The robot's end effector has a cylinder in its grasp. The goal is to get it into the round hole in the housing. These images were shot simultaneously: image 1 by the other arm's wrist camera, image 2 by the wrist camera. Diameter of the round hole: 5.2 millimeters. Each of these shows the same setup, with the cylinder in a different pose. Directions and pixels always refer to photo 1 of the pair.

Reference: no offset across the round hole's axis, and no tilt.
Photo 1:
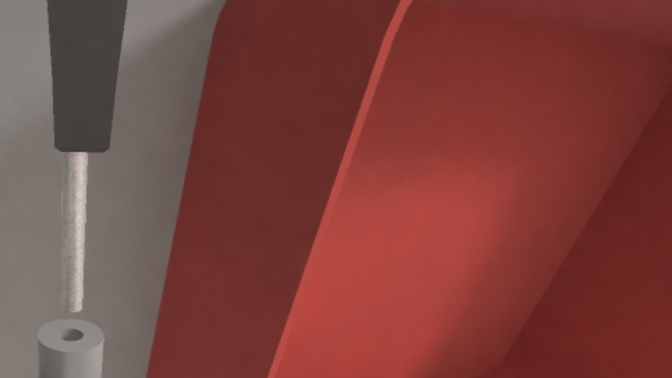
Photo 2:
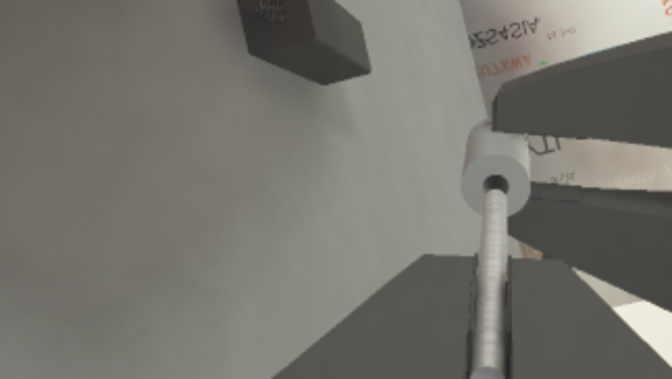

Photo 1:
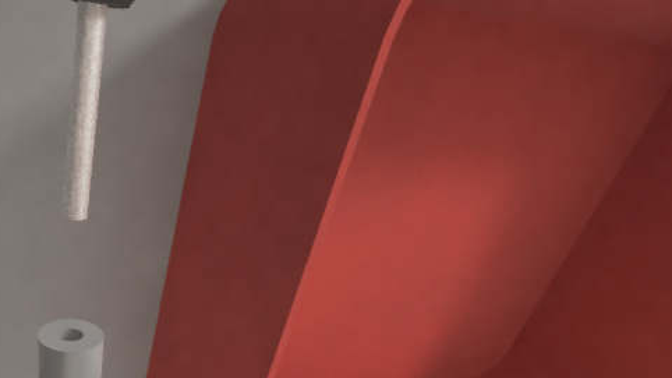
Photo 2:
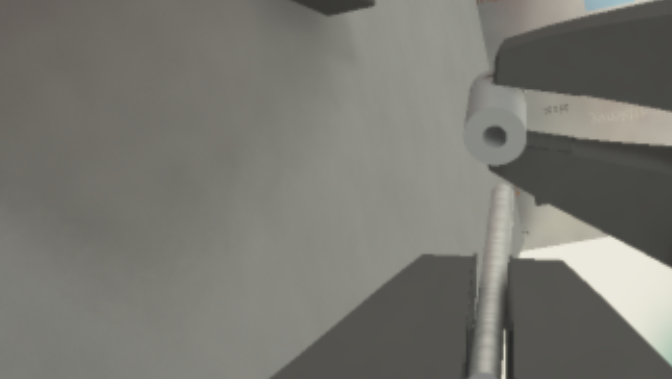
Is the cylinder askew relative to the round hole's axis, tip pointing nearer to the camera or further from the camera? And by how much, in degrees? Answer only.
nearer, 2°
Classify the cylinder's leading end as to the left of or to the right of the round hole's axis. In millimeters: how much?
right, 0.2 mm
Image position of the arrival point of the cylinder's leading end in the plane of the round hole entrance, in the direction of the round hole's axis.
[71, 339]

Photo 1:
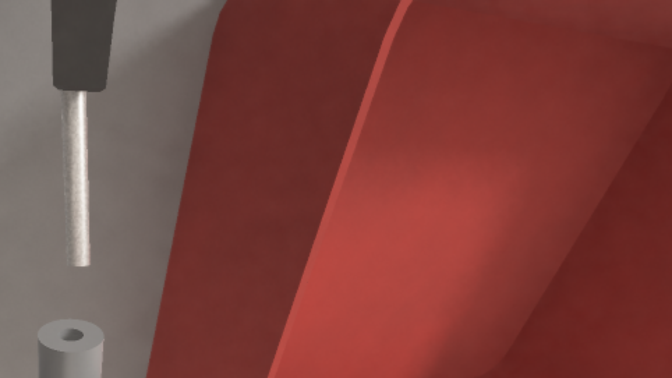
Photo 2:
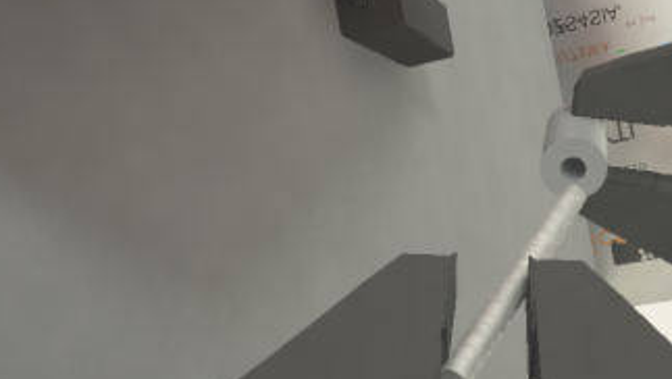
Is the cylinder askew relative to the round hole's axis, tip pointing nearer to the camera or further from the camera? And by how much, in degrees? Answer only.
nearer, 15°
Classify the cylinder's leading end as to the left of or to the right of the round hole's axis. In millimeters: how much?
right, 1.1 mm
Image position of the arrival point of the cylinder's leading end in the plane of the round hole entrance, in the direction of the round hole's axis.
[76, 336]

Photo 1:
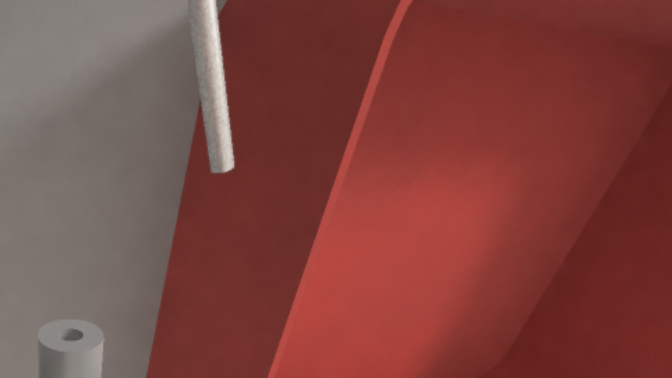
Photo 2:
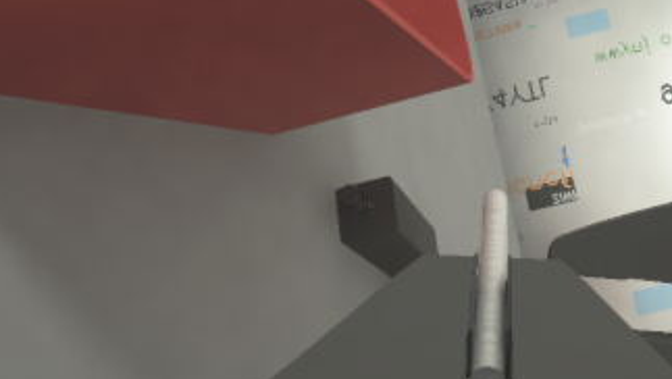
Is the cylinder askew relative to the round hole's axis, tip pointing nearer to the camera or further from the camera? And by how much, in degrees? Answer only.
further, 8°
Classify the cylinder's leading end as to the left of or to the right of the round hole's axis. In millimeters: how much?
right, 26.0 mm
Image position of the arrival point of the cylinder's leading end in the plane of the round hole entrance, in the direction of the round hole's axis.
[197, 312]

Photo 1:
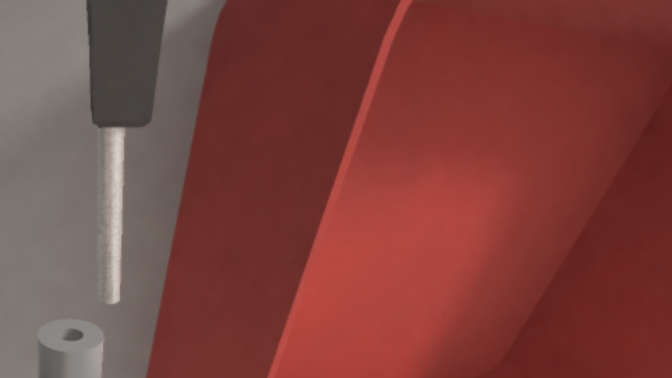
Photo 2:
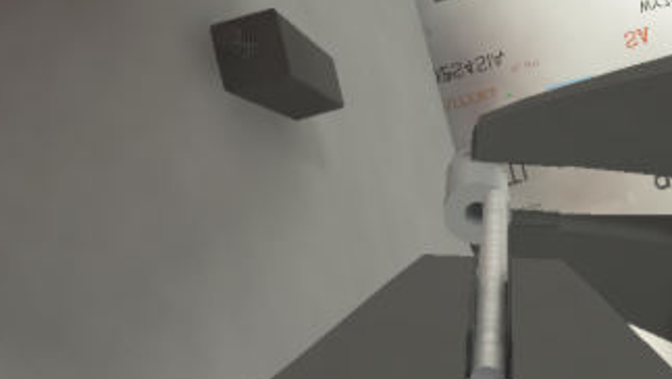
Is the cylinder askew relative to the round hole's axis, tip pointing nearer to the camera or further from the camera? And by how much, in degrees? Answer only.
nearer, 3°
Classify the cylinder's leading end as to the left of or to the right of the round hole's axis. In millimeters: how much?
right, 7.0 mm
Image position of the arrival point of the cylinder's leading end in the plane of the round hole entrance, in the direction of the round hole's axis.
[105, 343]

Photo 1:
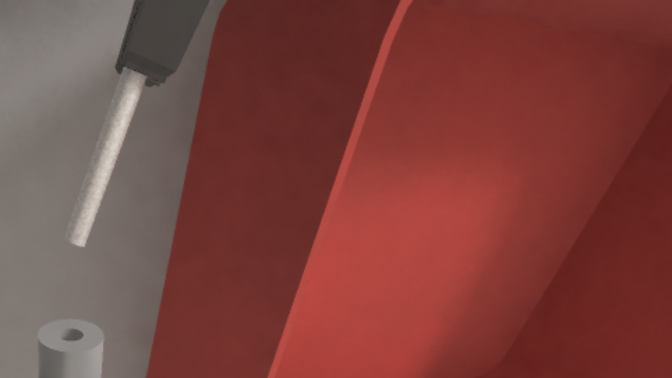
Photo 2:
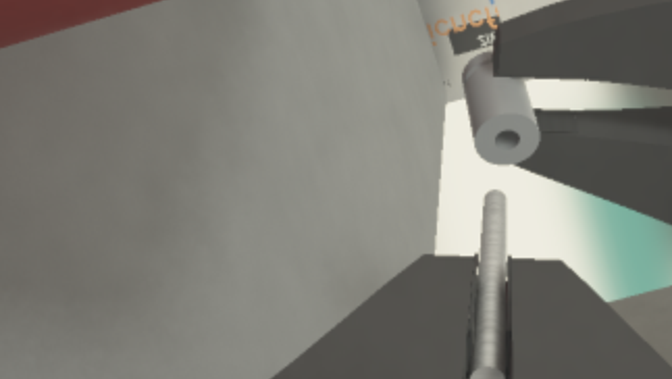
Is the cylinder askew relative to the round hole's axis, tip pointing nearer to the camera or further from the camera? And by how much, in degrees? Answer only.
nearer, 10°
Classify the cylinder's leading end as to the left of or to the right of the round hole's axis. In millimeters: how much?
right, 0.2 mm
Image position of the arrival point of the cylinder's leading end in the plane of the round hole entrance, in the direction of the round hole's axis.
[72, 322]
